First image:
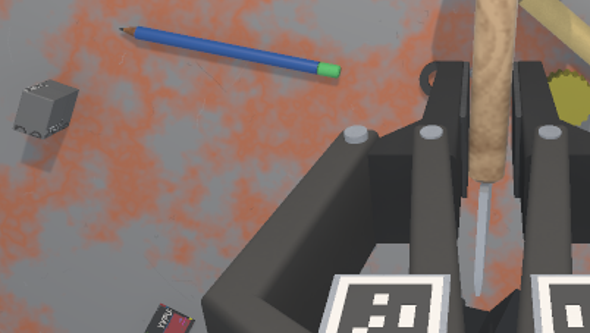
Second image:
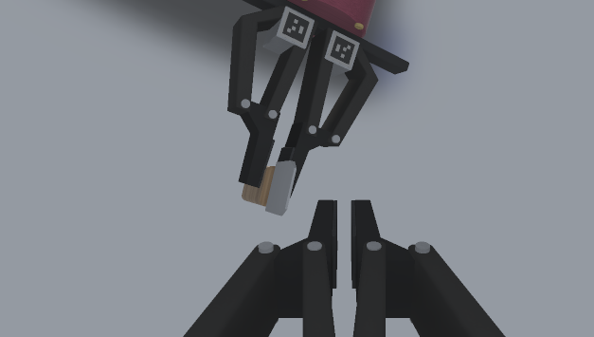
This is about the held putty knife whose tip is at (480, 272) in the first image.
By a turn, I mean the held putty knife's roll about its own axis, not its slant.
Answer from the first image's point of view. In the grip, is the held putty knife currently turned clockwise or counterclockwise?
Clockwise
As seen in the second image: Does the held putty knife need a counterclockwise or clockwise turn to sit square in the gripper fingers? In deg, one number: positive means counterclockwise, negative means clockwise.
-4
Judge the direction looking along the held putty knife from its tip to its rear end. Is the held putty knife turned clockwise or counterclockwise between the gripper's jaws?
Counterclockwise
